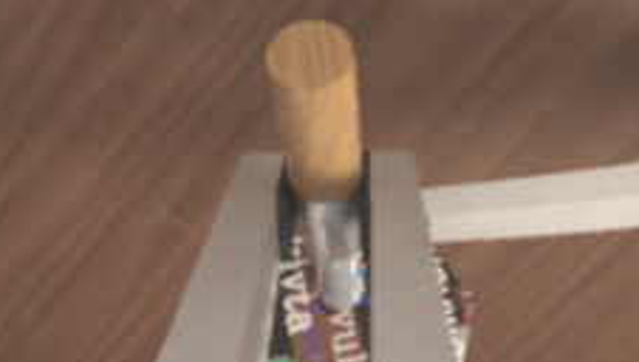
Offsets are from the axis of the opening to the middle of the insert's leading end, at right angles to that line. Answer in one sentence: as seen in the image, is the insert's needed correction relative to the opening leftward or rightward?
Its needed correction is leftward.
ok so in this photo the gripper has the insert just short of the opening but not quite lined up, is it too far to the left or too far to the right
too far to the right
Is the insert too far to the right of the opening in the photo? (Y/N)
Y
